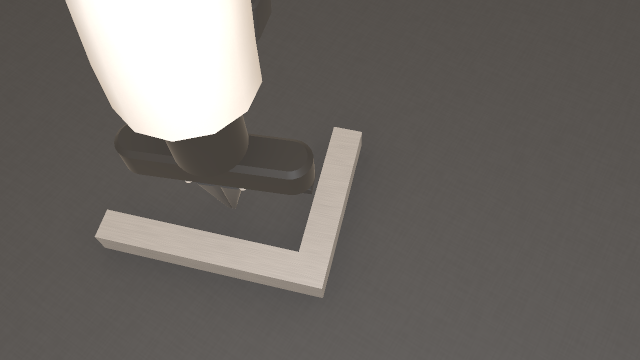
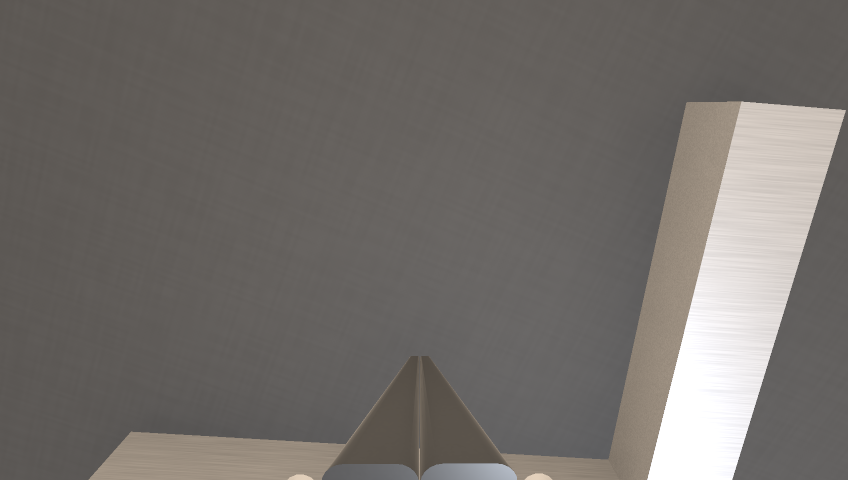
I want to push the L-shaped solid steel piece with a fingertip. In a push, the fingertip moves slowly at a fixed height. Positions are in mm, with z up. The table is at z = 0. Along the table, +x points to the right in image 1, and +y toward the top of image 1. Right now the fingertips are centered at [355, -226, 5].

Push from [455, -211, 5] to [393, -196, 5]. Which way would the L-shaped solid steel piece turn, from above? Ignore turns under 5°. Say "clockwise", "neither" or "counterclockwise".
counterclockwise
